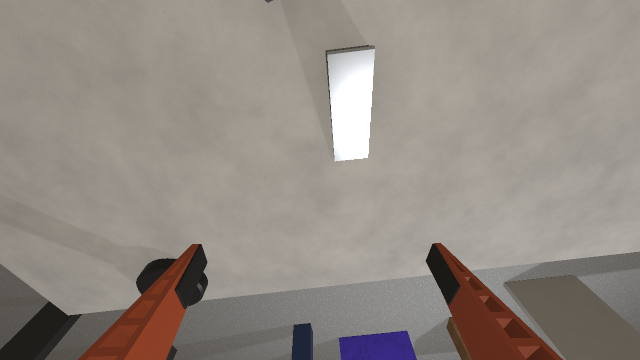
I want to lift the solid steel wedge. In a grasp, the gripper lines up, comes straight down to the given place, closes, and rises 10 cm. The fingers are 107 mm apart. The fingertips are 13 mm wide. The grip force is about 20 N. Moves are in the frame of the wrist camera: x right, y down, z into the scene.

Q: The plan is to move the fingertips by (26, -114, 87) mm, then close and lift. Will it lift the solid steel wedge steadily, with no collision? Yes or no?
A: Yes

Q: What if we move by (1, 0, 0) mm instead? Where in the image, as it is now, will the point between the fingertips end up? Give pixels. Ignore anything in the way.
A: (320, 252)

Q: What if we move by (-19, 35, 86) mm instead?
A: (296, 261)

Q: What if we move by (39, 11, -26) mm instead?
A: (425, 305)

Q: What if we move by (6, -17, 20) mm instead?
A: (330, 211)

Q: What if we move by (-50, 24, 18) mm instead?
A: (229, 285)

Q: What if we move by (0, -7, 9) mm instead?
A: (319, 234)

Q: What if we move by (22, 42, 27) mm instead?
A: (355, 307)

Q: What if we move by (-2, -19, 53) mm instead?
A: (316, 202)
